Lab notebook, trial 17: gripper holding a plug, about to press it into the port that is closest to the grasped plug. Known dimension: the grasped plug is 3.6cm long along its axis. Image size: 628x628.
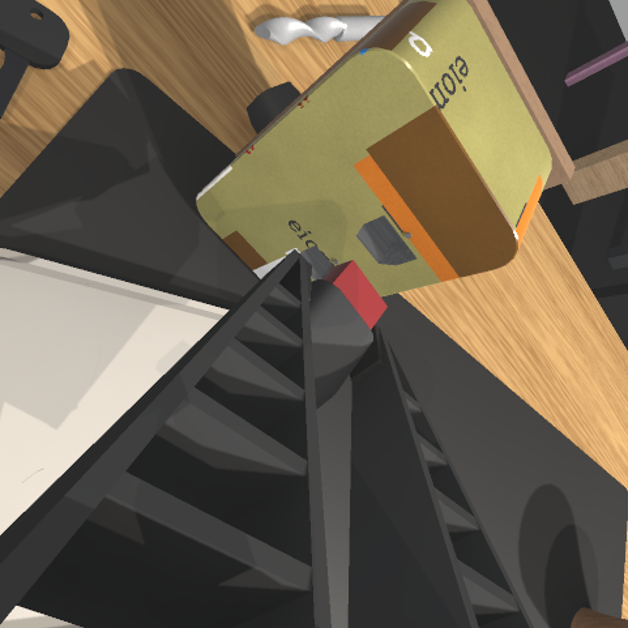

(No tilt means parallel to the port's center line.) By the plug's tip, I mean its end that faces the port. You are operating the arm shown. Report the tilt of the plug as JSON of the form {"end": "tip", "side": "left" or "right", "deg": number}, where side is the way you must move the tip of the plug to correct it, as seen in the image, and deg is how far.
{"end": "tip", "side": "left", "deg": 4.8}

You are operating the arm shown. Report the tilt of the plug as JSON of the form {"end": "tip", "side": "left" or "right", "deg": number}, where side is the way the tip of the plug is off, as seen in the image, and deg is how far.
{"end": "tip", "side": "right", "deg": 4.8}
